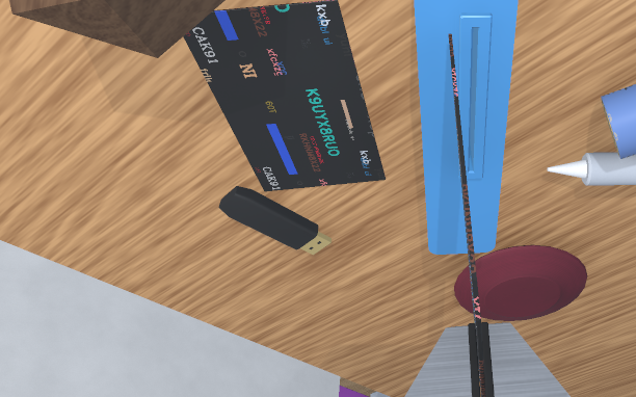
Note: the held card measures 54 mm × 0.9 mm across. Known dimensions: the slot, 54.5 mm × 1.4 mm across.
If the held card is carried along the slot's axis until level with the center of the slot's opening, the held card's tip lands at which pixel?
(456, 109)
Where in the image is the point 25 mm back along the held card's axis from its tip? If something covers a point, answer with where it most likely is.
(462, 171)
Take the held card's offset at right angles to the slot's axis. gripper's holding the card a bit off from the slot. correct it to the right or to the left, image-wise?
to the right
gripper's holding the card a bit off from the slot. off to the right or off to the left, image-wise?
to the left
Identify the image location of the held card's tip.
(456, 112)
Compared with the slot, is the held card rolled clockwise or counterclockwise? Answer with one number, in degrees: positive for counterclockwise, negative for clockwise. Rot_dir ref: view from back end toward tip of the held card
4
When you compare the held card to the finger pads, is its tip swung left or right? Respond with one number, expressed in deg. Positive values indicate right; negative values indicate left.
-1
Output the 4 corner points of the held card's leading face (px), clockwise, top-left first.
(448, 38), (452, 37), (462, 171), (460, 171)
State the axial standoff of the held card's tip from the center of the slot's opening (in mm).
1.4 mm
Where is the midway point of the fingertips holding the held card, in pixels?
(478, 335)
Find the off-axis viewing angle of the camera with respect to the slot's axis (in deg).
39 deg
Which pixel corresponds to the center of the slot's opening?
(473, 109)
